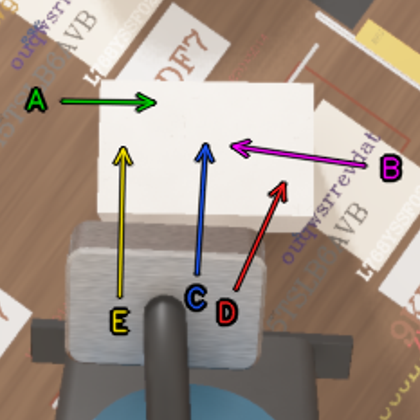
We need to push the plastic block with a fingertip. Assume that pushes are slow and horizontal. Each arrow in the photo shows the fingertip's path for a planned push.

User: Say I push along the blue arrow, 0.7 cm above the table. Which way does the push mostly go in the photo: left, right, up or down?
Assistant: up

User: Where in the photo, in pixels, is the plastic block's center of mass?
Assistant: [205, 160]

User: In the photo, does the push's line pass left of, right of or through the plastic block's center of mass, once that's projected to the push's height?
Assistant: Through it

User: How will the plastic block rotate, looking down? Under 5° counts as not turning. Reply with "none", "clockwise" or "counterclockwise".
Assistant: none
